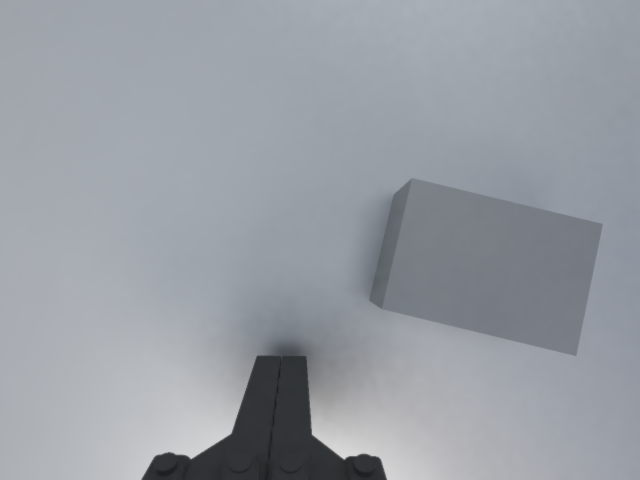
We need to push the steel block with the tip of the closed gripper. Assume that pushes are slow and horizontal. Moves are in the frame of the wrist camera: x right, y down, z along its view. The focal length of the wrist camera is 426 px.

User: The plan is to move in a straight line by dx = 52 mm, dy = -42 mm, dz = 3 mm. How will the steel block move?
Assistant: It slides, and turns clockwise by about 30° (seen from above).

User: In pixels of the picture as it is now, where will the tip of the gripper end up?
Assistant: (453, 237)

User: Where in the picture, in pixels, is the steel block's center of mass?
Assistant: (474, 266)

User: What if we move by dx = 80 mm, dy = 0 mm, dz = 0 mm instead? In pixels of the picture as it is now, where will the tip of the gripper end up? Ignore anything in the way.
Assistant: (548, 377)

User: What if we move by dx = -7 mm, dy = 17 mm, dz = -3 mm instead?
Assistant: (255, 440)

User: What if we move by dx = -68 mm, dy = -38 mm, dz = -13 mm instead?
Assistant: (24, 251)

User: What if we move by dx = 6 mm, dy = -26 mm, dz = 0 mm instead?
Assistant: (302, 290)

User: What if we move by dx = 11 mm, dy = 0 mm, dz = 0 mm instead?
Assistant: (319, 377)
